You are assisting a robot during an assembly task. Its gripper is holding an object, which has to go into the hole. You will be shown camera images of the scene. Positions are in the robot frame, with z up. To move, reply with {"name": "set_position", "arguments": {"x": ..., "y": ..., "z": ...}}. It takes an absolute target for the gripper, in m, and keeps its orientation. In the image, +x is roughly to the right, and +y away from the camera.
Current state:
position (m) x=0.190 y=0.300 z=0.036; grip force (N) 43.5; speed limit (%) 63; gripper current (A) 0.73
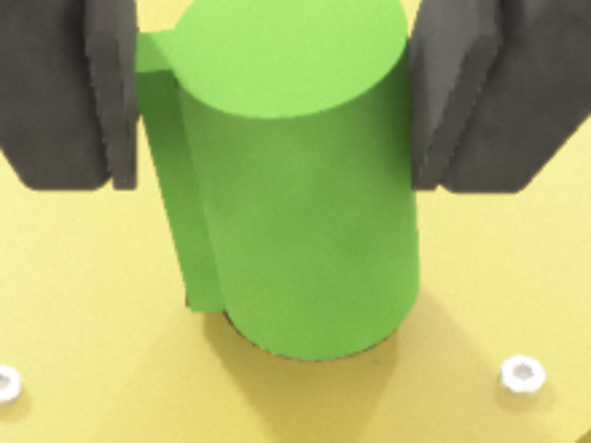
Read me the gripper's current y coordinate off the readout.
0.300 m
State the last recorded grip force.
43.5 N
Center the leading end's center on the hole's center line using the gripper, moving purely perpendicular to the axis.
{"name": "set_position", "arguments": {"x": 0.189, "y": 0.302, "z": 0.036}}
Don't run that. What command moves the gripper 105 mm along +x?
{"name": "set_position", "arguments": {"x": 0.295, "y": 0.300, "z": 0.036}}
